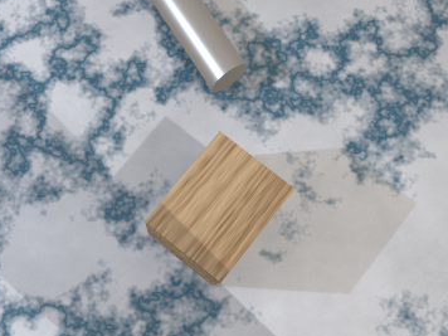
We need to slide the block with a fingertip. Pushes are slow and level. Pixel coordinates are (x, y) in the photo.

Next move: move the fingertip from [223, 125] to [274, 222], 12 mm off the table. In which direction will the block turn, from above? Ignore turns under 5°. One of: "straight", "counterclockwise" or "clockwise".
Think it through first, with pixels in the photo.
In the photo, it goes mostly down.
The center of mass is at [215, 213]. Projected to the push's height, it's at [213, 217].
The push's line passes right of the center of mass.
Pushing down, right of the center of mass, turns it clockwise.
Answer: clockwise
